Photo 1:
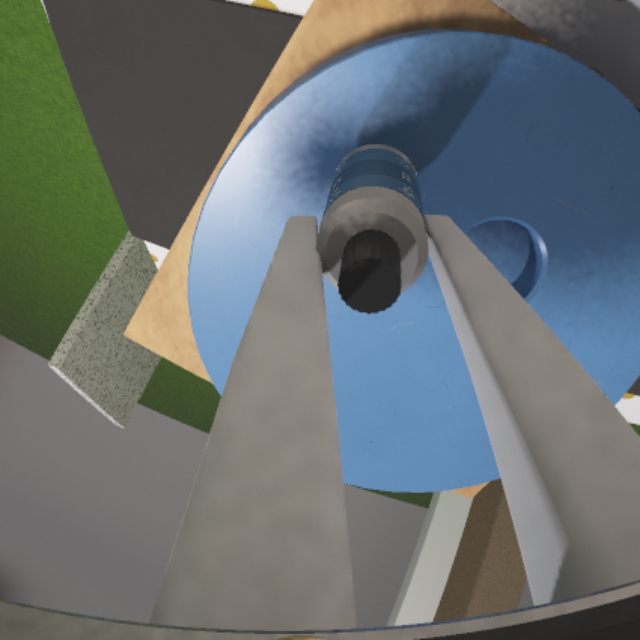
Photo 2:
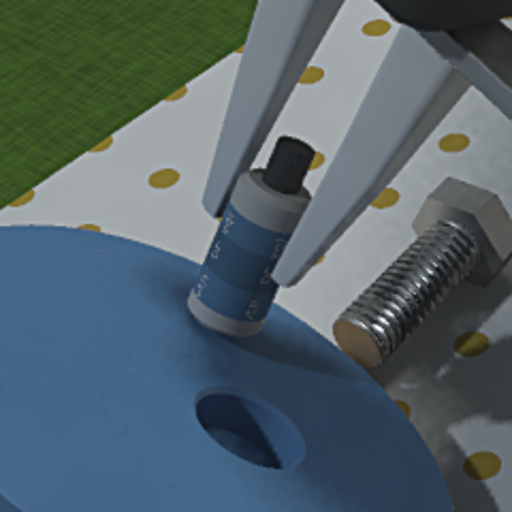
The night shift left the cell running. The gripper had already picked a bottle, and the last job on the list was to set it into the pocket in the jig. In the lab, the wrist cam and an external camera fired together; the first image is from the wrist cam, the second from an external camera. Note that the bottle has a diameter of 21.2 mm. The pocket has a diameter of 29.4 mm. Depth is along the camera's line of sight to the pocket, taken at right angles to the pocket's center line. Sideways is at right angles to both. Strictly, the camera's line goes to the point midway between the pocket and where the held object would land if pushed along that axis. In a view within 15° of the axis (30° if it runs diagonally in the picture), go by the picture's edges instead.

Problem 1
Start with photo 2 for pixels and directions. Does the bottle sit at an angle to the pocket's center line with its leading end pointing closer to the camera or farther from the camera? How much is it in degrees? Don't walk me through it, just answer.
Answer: Closer, 0.9°
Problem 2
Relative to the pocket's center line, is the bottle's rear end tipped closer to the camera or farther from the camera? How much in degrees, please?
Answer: Farther, 0.9°
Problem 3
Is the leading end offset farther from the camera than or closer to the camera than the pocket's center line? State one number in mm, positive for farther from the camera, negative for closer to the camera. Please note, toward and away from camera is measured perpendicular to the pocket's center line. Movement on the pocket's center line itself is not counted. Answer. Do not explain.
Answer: 38.5
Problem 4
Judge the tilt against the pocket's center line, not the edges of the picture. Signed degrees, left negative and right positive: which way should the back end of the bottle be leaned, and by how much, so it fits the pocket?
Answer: +6.2°
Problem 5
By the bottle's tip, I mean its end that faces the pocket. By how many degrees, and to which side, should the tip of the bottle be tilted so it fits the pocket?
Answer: 6.2° to the left
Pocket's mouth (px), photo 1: [495, 270]
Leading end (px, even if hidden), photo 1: [376, 182]
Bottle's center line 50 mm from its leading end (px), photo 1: [370, 271]
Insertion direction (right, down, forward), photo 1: [0.06, -0.28, 0.96]
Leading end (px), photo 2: [222, 320]
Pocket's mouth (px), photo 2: [250, 427]
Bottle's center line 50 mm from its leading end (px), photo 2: [289, 163]
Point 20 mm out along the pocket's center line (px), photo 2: [286, 367]
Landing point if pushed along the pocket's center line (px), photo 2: [217, 327]
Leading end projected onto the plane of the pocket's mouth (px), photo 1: [375, 179]
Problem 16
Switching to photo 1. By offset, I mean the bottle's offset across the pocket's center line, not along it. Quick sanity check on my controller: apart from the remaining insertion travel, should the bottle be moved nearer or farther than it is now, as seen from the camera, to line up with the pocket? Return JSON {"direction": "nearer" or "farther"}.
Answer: {"direction": "farther"}
